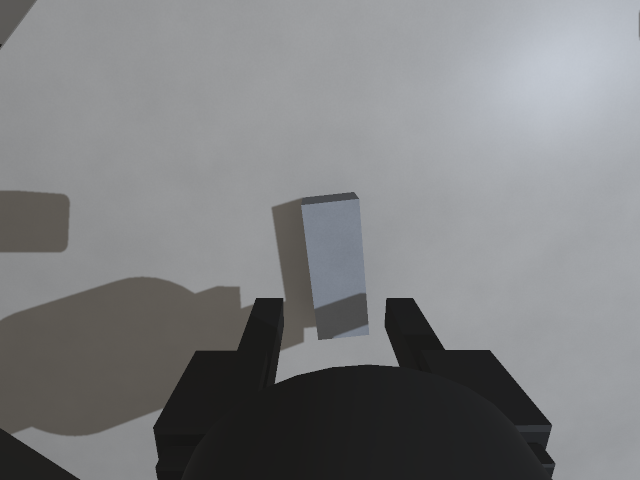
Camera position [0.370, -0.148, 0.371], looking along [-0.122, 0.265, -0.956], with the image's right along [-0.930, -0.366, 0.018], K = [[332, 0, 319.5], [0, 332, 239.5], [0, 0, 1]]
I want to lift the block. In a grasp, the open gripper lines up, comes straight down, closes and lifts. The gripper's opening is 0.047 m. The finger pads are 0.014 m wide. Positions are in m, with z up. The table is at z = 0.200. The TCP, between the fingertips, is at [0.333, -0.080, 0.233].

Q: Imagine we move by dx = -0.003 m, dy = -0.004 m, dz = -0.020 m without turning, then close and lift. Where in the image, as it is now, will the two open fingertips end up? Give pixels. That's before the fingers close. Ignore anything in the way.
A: [295, 287] and [385, 287]

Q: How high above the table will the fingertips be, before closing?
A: 0.013 m

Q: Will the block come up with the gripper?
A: Yes
